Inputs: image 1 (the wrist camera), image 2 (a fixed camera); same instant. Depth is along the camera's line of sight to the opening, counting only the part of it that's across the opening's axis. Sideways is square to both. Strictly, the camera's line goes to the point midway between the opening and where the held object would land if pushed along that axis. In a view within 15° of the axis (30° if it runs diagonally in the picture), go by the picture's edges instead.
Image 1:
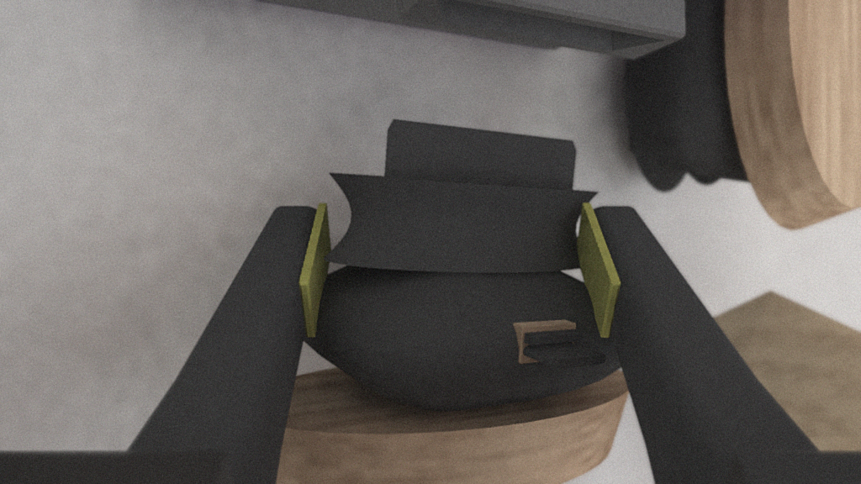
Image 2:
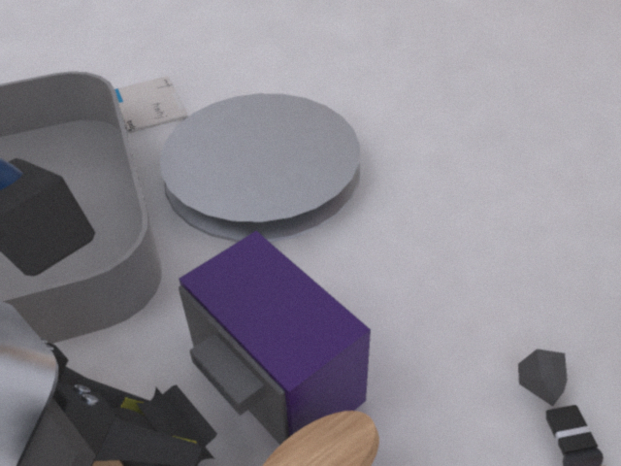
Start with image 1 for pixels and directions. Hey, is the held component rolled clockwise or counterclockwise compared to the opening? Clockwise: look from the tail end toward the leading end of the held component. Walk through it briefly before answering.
Across its leading end, its midline runs from (388, 120) to (556, 139)
Matched to the opening, that would run from (383, 120) to (563, 139)
So it's rolled about 7° clockwise
Answer: Clockwise
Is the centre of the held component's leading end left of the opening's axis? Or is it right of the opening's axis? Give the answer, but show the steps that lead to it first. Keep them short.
Leading end at (479, 130), opening at (546, 29)
Gap along the axis ≈ 8.8 mm
Pushed straight in, it lands at (478, 61)
Its miss has a component of 67.7 px left
Scale that way ≈ 8.62 px/mm
Offset = 67.7 / 8.62 = 7.9 mm
Answer: Left
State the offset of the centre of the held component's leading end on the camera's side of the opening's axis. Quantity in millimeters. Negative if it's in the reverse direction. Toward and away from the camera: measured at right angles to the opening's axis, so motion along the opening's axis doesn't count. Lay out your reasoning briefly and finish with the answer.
Image 1: leading end at (479, 130), opening at (546, 29)
Image 2: leading end at (197, 410), opening at (213, 382)
Let g be the gap along the axis, d the offset away from image 1's camera, and s the offset to the right in image 1
s ≈ -7.9 mm
In image 1 it looks 11.6 mm out along the axis: 0.94 g + 0.35 d + 0.02 s = 11.6
In image 2 it looks 5.2 mm across the axis (down is positive): 0.89 d + 0.46 s = 5.2
Solving: g = 8.8 mm, d = 9.9 mm
Answer: -9.9
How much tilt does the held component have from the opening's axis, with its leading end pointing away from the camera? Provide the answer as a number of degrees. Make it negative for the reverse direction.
-9
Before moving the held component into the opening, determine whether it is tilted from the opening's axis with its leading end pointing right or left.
Right
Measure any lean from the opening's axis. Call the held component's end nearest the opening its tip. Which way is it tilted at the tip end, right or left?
right
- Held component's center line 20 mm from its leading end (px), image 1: (466, 289)
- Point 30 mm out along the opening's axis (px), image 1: (549, 304)
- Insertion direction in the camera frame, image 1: [0.00, -1.00, 0.06]
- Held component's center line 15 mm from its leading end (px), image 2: (167, 436)
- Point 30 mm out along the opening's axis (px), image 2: (147, 430)
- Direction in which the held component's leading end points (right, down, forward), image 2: [0.74, -0.60, 0.30]
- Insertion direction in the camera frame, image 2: [0.75, -0.49, 0.44]
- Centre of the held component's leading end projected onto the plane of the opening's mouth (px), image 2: (215, 397)
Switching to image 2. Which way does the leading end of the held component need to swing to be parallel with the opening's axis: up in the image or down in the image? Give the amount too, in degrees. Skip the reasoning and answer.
5° down
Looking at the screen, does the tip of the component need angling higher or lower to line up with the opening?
Lower
